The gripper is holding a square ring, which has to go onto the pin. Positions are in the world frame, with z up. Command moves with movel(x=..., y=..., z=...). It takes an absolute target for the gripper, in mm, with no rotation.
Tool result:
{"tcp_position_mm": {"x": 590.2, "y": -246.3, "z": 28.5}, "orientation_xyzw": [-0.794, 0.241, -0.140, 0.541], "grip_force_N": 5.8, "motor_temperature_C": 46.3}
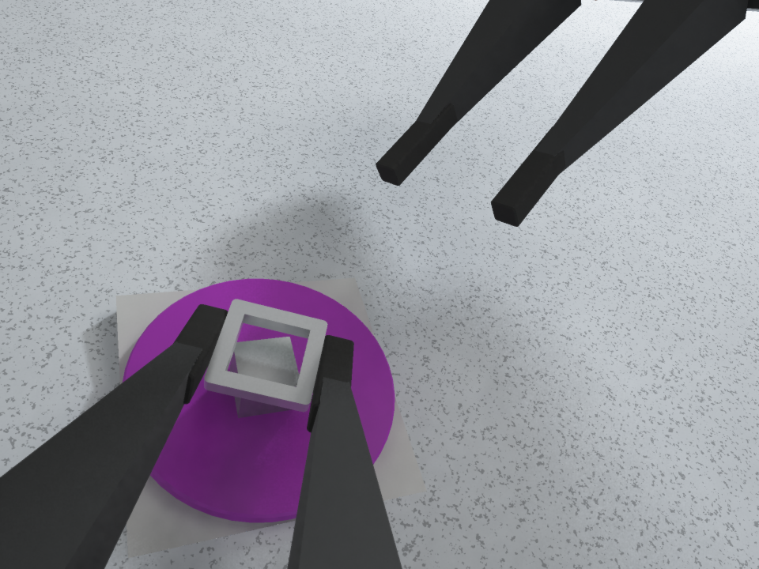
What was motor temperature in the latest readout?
46.3 C
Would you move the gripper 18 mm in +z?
movel(x=590.2, y=-246.3, z=46.5)
